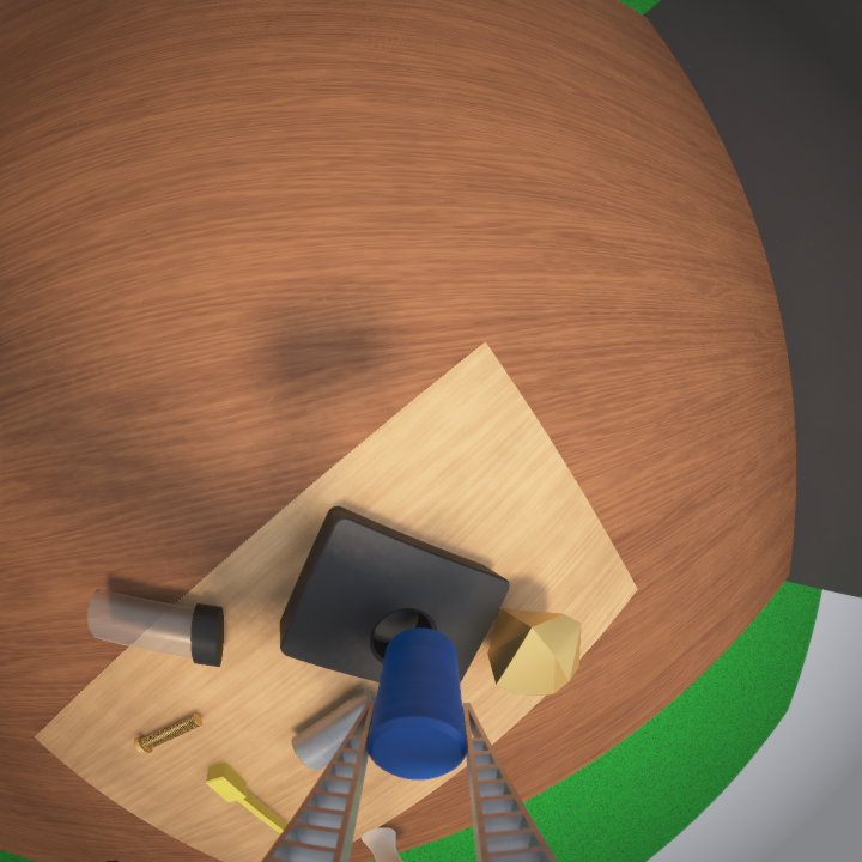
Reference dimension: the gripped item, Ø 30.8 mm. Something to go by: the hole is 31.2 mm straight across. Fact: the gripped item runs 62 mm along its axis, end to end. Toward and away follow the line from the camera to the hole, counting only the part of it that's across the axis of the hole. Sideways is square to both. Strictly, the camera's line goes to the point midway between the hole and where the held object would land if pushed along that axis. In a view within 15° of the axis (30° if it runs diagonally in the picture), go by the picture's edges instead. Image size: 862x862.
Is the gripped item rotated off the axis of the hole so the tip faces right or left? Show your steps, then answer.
Tip at (421, 655)
50 mm back along its center line: (417, 730)
If it were straight, that would be at (470, 723)
The difference has a component of 46.5 px left
At about 2.97 px/mm, that's 46.5 / 2.97 = 15.7 mm
Its tail end leans asin(15.7 / 50) = 18° that way, so its tip points right
Answer: right
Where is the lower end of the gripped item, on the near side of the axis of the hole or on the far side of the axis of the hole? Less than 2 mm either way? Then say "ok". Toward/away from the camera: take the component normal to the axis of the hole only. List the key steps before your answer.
Tip at (421, 655), hole at (404, 639)
Gap along the axis ≈ 25.4 mm
Pushed straight in, it lands at (404, 630)
Its miss has a component of 8.0 px to the near side
Scale that way ≈ 1.66 px/mm
Offset = 8.0 / 1.66 = 4.8 mm
Answer: near side
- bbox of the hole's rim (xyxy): [373, 611, 433, 664]
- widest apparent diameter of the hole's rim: 62 px
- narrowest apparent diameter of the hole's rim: 50 px
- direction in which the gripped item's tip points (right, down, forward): [0.00, 0.00, 1.00]
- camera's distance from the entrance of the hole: 20.6 cm
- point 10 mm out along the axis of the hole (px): (410, 648)
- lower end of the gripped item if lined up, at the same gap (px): (421, 664)
